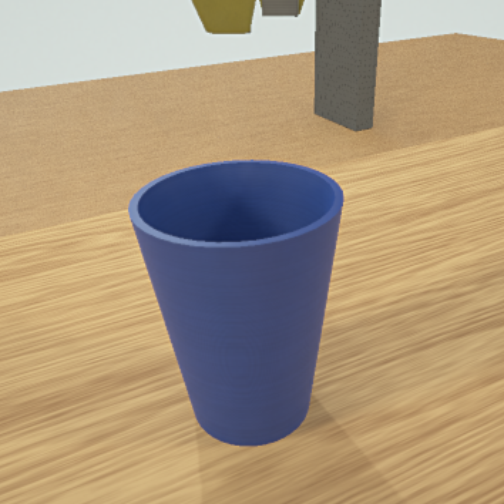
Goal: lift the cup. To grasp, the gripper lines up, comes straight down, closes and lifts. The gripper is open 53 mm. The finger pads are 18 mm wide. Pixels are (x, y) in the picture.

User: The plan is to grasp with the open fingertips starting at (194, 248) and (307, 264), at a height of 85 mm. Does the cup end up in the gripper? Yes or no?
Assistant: No
